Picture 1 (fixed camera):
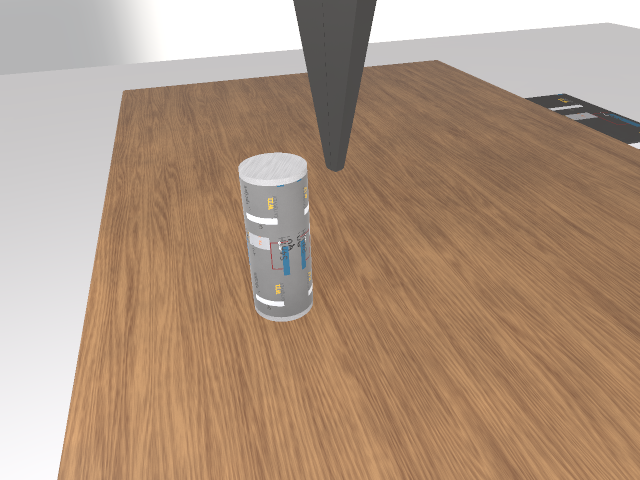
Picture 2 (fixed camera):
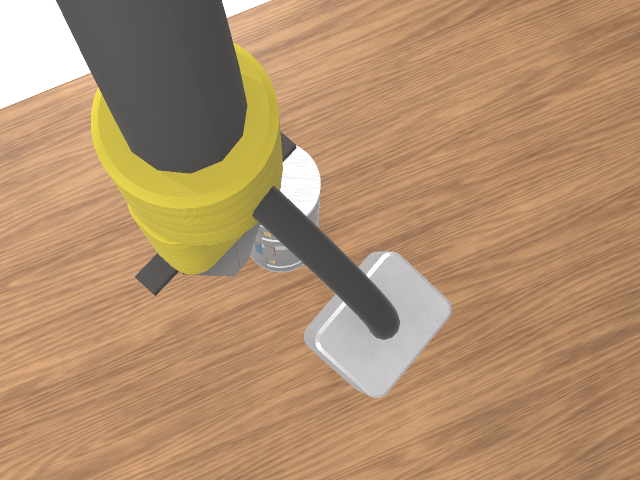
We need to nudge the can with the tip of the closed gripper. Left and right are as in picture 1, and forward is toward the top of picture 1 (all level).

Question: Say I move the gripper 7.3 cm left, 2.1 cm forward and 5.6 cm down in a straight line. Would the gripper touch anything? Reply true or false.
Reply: true
